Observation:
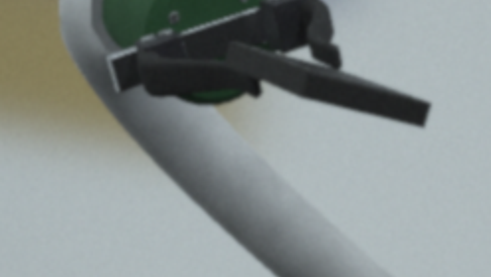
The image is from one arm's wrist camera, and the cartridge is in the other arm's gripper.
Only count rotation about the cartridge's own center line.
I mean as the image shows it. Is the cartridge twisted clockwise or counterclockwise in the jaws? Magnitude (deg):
32° clockwise
